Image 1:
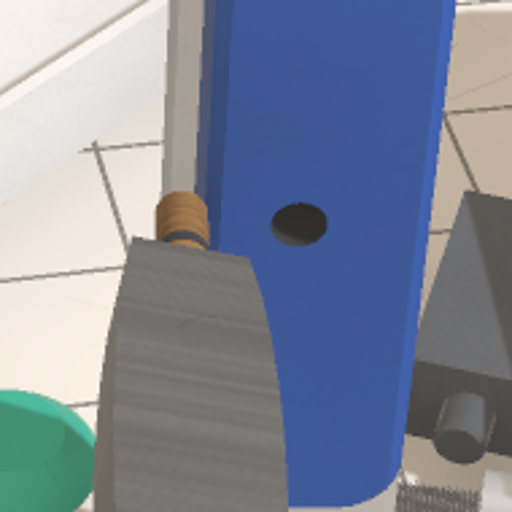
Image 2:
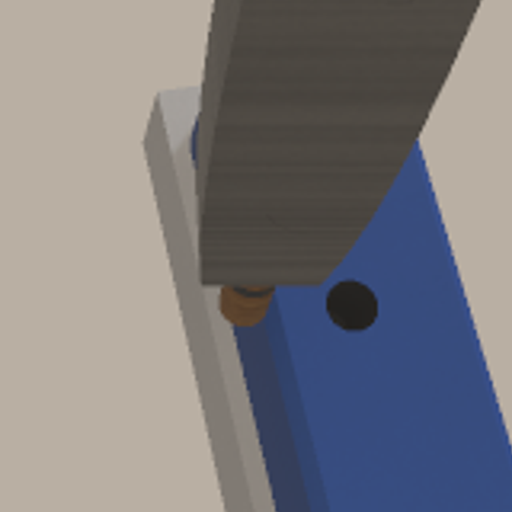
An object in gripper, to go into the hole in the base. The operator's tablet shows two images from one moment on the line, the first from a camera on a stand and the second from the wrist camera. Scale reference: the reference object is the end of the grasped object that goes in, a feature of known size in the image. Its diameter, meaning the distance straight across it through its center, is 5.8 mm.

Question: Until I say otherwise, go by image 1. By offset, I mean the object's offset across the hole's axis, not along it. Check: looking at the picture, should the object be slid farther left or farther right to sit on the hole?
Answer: Farther right
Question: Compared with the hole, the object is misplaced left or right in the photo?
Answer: Left
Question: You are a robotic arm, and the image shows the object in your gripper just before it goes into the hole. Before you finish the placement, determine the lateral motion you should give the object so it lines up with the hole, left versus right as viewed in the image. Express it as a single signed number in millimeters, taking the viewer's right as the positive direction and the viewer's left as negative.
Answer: +12.9 mm
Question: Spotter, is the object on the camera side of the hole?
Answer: Yes
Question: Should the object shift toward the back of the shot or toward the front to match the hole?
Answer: Toward the back
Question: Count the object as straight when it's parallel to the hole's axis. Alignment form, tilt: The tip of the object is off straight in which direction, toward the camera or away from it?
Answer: The tip is off straight by 9° away from the camera.
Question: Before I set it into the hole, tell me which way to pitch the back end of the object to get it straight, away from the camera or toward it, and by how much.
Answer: Away from the camera by 9°
